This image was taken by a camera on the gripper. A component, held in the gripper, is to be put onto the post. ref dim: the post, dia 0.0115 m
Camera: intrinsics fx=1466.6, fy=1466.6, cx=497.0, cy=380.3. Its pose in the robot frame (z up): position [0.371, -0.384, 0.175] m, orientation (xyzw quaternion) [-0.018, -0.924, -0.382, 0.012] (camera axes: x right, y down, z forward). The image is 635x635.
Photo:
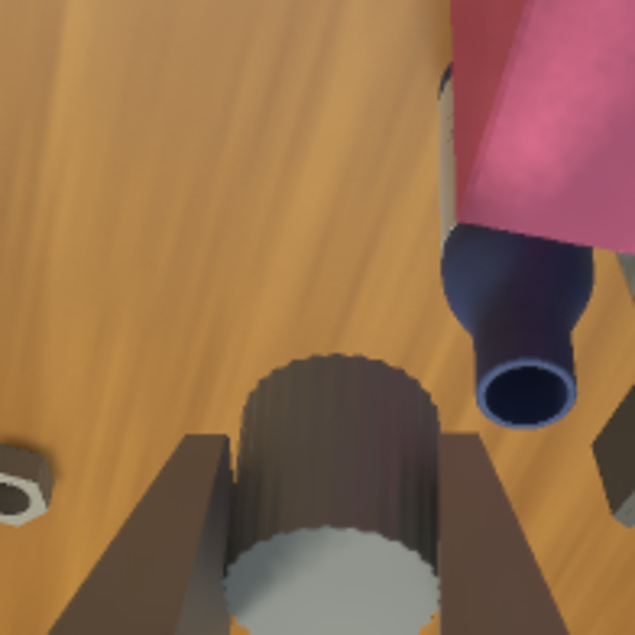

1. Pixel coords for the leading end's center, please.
x=341, y=422

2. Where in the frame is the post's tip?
x=526, y=396

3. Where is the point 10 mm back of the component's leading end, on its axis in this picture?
x=336, y=507

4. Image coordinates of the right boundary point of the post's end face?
x=577, y=395

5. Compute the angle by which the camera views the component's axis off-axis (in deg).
48

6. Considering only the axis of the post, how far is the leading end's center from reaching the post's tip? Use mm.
22.3 mm

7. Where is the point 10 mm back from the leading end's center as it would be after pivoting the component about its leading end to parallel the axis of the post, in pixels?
x=336, y=506

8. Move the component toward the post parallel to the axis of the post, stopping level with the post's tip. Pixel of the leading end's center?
x=350, y=264

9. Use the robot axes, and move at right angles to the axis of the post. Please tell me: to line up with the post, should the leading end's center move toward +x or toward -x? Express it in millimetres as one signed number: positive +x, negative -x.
-17.9

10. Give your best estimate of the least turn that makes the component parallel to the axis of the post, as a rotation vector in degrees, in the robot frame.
[1, 0, 0]

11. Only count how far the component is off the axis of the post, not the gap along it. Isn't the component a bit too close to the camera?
Yes

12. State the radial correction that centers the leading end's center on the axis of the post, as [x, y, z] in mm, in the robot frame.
[-17.9, 20.3, 0.0]
